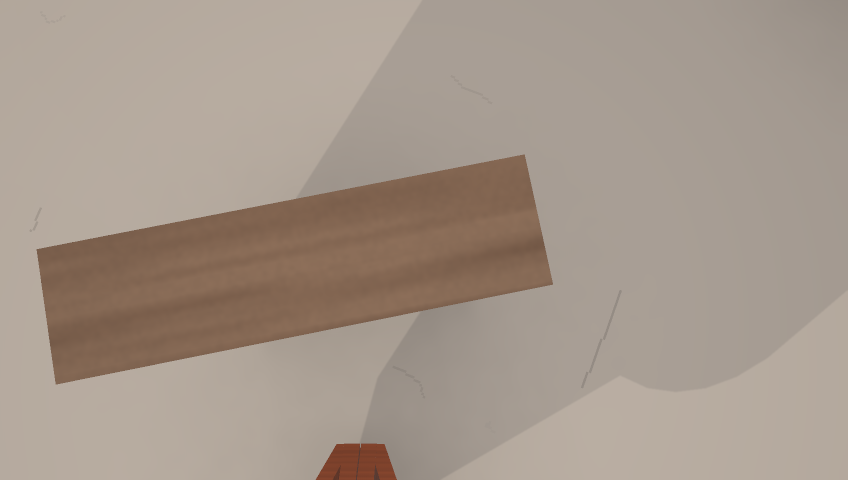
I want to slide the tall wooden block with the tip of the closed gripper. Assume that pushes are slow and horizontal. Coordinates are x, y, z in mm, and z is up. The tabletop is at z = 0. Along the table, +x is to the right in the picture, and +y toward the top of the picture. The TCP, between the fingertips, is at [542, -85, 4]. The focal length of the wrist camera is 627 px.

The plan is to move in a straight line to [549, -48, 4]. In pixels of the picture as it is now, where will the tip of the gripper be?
[400, 282]

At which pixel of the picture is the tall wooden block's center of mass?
[341, 279]

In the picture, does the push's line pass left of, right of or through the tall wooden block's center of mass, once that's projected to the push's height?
Right of it

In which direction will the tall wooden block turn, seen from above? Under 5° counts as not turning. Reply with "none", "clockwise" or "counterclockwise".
counterclockwise
